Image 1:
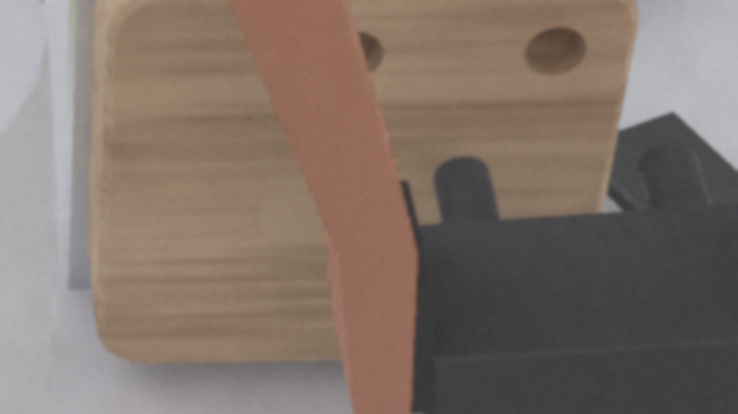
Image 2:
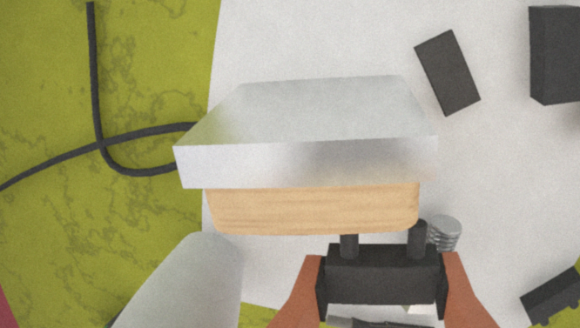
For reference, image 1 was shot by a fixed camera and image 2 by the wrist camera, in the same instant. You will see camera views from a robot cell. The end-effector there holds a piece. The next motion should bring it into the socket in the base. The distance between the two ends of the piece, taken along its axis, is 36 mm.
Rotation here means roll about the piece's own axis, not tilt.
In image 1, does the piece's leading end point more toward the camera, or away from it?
away
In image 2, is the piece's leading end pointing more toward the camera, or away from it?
toward
